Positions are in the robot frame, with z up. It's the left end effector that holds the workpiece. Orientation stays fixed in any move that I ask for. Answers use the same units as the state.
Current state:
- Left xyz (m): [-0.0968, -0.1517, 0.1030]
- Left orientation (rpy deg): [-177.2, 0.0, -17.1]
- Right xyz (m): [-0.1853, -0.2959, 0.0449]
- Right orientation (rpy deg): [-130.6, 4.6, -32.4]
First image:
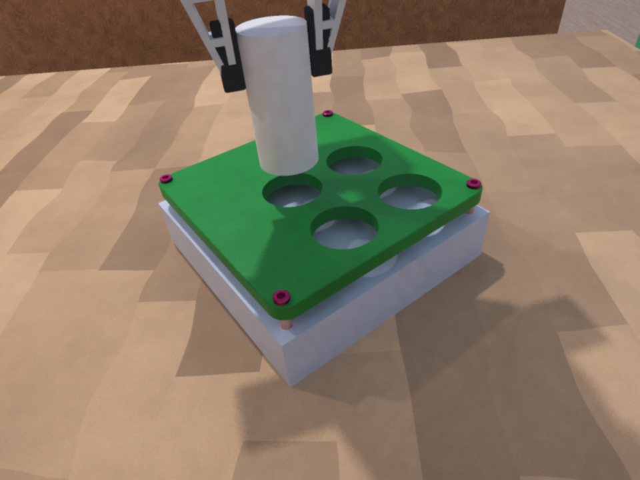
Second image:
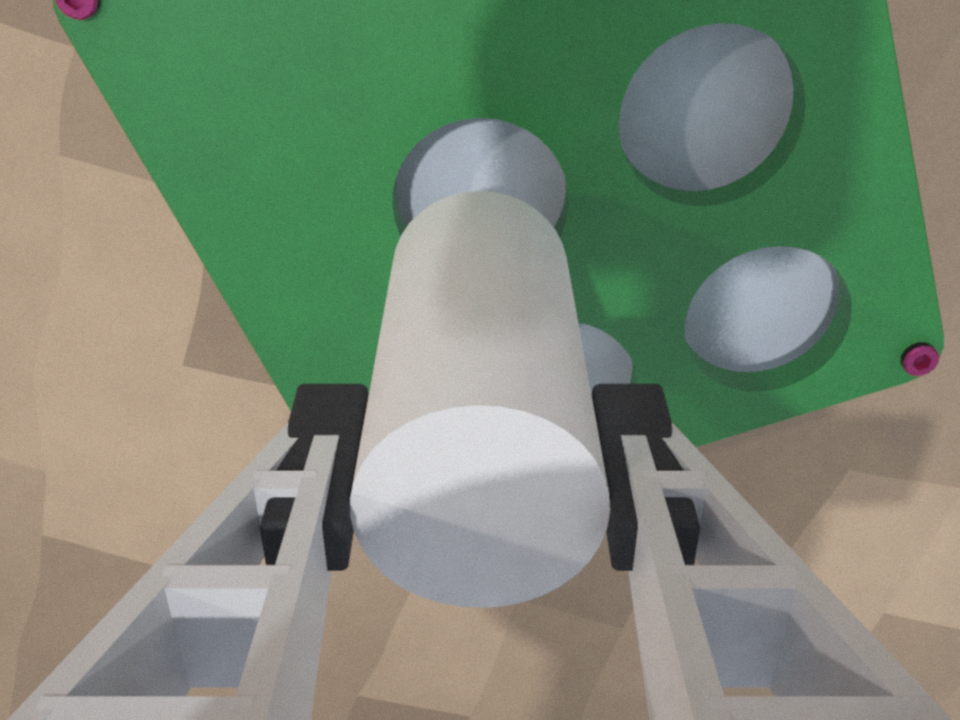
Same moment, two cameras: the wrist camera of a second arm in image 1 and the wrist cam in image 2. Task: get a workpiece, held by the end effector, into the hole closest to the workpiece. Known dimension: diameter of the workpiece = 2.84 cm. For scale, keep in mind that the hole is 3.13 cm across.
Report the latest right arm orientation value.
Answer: [-130.6, 4.6, -32.4]
